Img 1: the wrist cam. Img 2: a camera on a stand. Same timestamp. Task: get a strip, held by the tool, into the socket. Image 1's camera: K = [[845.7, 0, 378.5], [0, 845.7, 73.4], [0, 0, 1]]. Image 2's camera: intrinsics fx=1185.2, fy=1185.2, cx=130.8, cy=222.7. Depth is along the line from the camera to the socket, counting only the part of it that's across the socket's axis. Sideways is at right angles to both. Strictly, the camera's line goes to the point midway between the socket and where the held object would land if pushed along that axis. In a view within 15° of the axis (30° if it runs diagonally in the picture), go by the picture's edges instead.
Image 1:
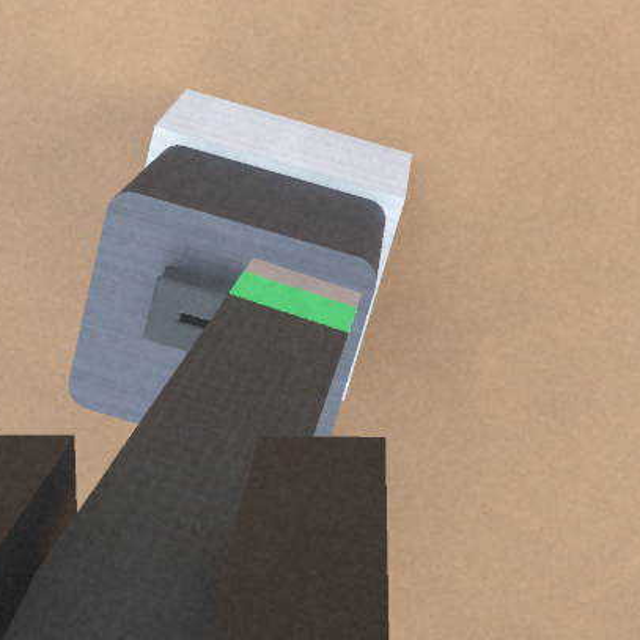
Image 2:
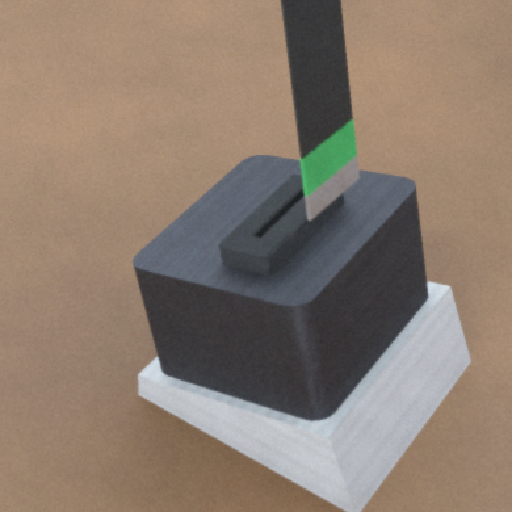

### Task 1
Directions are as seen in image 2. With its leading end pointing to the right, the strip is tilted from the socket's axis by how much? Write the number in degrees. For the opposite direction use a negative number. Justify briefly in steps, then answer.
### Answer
Leading end at [334, 198]
20 mm back along its center line: [320, 74]
If it were straight, that would be at [315, 78]
The difference has a component of 5.7 px to the right
At about 7.13 px/mm, that's 5.7 / 7.13 = 0.8 mm
Its rear end leans asin(0.8 / 20) = 2° that way, so its leading end points to the left
So: -2
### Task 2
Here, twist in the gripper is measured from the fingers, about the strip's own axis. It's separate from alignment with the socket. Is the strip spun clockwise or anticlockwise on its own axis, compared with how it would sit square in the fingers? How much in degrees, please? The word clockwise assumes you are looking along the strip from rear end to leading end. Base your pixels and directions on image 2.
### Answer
15° clockwise
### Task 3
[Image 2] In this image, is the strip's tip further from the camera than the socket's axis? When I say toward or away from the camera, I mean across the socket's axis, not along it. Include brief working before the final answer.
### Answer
Image 2: leading end at [334, 198], socket at [281, 212]
Image 1: leading end at [306, 277], socket at [230, 332]
Let g be the gap along the axis, d the offset away from image 2's camera, and s the offset to the right in image 2
s ≈ 8.6 mm
In image 2 it looks 0.6 mm out along the axis: 0.86 g + 0.51 d - 0.01 s = 0.6
In image 1 it looks 5.7 mm across the axis (right is positive): -0.7 d - 0.71 s = 5.7
Solving: g = 10.8 mm, d = -16.9 mm
So: no
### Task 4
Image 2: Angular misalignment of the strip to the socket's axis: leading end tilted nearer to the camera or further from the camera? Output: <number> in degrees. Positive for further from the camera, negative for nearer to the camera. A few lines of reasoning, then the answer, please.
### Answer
Leading end at [334, 198]
20 mm back along its center line: [320, 74]
If it were straight, that would be at [315, 78]
The difference has a component of 3.3 px further from the camera
At about 2.98 px/mm, that's 3.3 / 2.98 = 1.1 mm
Its rear end leans asin(1.1 / 20) = 3° that way, so its leading end points nearer to the camera
So: -3
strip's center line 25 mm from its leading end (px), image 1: [251, 386]
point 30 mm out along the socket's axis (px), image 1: [164, 474]
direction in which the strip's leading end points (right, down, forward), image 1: [0.13, -0.18, 0.97]
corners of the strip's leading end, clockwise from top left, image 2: [307, 219], [356, 177], [359, 178], [311, 220]
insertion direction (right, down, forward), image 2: [0.22, 0.84, 0.50]
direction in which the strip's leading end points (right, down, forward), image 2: [0.18, 0.87, 0.46]
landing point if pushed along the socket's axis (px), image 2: [343, 257]
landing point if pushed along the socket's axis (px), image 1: [318, 242]
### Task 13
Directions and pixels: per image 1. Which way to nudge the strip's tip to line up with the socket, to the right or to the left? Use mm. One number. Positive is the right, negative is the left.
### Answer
-6.6
